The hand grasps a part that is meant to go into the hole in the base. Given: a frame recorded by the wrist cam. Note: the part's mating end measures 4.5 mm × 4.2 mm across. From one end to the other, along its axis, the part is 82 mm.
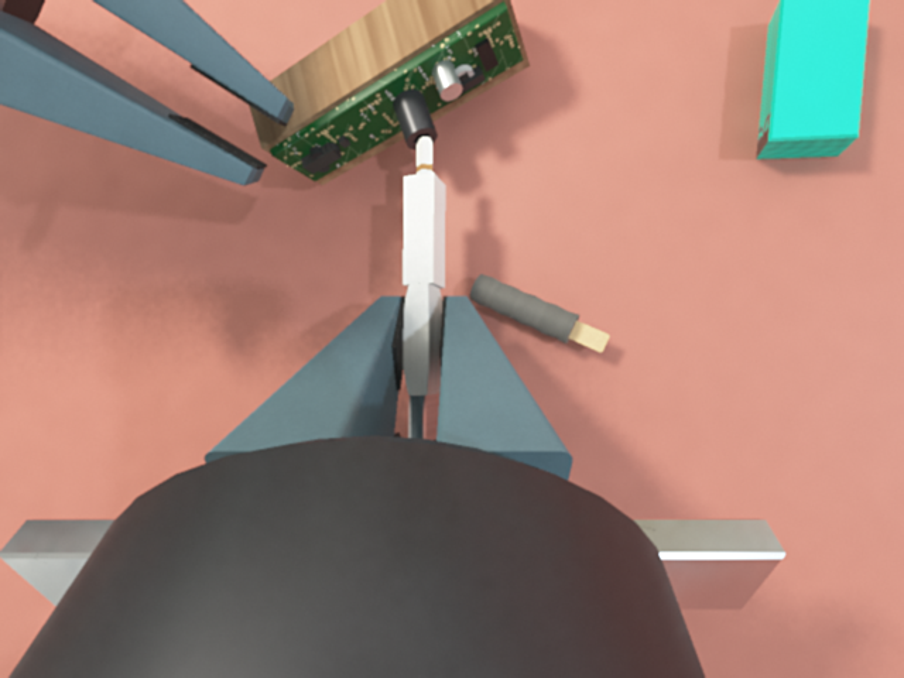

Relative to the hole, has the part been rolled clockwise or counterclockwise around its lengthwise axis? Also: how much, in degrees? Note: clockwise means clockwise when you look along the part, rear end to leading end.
Hard to tell from this view: probably between 20° clockwise and 16° counterclockwise. I'd look again from closer, or from another side.
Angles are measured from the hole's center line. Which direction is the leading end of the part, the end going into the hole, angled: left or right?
right
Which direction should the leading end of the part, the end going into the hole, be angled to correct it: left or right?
left
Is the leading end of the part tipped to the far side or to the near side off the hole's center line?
near side
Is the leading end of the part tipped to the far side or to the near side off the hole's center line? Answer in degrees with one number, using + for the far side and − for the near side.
-4
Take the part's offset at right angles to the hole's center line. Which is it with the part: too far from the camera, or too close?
Too close to the camera, 4.1 mm.
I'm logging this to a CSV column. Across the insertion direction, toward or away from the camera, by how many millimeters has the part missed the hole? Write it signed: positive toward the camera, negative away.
4.1
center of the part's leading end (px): (425, 139)
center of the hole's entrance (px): (422, 139)
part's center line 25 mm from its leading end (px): (425, 228)
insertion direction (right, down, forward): [-0.32, -0.93, 0.17]
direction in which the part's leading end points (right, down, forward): [0.00, -1.00, 0.07]
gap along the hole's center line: 3.1 mm
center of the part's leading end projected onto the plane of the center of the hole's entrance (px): (421, 129)
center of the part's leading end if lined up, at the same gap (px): (425, 148)
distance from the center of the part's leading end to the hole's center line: 4.2 mm
